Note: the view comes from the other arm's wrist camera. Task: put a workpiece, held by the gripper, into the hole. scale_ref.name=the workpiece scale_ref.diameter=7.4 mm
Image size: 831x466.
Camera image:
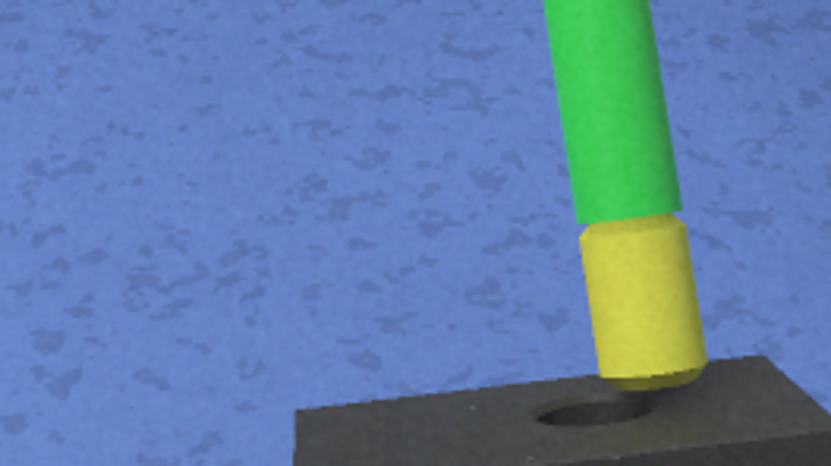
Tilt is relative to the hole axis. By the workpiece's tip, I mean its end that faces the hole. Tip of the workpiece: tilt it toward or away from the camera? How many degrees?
Away, 6°
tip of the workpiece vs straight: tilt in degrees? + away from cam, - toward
-6°
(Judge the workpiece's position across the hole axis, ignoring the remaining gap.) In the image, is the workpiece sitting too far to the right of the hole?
Yes
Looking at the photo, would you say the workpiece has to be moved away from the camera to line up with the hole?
No
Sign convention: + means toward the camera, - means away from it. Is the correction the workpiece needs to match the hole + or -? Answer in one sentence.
The correction is +.
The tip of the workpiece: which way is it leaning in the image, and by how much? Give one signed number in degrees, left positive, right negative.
-2°
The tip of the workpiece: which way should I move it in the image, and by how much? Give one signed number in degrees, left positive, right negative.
2°
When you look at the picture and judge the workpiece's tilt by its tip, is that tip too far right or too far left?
The tip is too far right.
